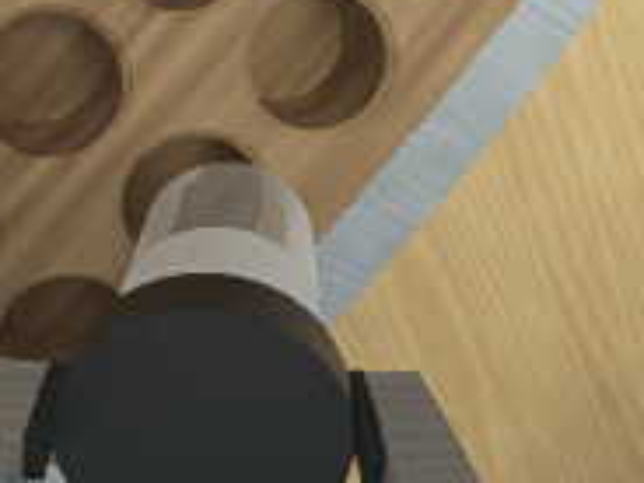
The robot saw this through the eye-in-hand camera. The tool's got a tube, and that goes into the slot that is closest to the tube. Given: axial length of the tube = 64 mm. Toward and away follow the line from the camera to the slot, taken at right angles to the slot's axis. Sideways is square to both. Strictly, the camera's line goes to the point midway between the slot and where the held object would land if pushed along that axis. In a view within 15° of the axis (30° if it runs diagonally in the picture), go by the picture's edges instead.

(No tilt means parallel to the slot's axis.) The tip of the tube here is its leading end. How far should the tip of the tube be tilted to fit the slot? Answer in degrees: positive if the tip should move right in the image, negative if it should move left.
-13°
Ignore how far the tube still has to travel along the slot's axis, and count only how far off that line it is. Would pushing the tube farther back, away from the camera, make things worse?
No
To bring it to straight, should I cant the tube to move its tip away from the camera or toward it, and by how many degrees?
Tip toward the camera, 9°
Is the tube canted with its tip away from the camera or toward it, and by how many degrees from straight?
Tip away from the camera, 9°
